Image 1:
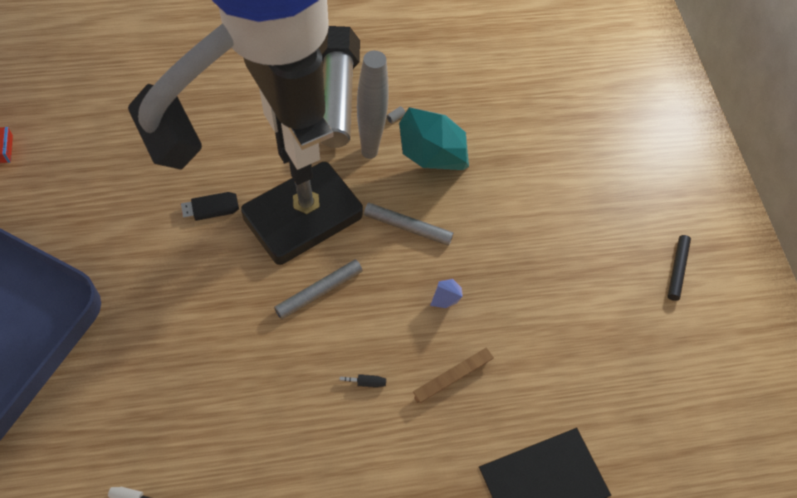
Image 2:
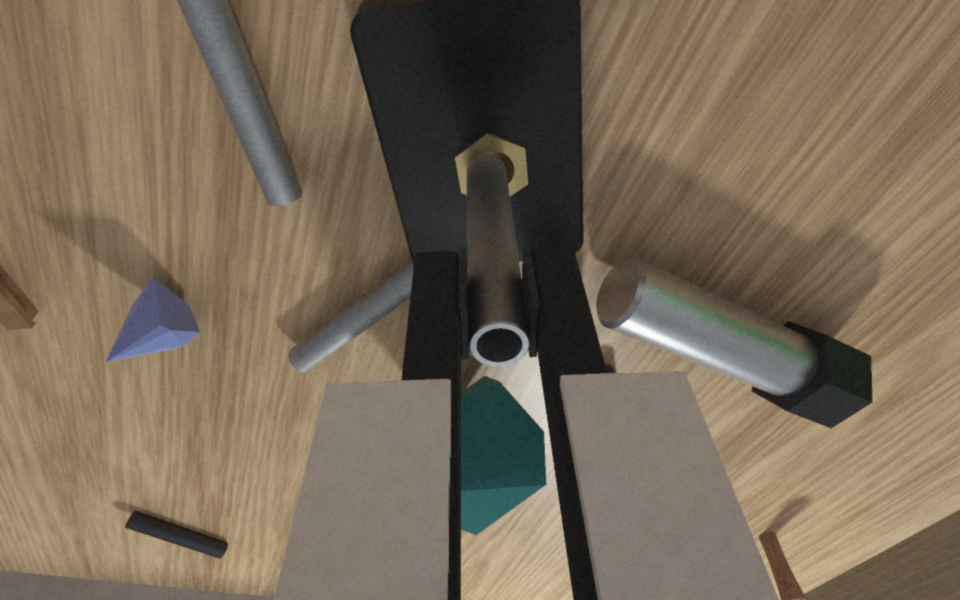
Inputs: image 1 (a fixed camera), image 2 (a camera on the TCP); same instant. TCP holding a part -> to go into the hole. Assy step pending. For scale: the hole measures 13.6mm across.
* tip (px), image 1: (306, 201)
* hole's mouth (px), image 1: (306, 201)
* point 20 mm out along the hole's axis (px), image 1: (305, 188)
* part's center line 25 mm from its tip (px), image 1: (303, 186)
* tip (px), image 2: (486, 172)
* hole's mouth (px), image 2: (492, 171)
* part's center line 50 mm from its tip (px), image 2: (493, 266)
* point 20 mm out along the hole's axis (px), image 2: (495, 206)
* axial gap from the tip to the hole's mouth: 2.1 mm
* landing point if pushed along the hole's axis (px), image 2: (486, 169)
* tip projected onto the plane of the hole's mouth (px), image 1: (306, 203)
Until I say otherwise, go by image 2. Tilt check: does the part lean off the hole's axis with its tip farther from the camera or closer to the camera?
farther
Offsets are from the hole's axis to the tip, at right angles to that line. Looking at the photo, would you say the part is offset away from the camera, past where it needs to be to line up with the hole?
No
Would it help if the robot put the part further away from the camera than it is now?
Yes
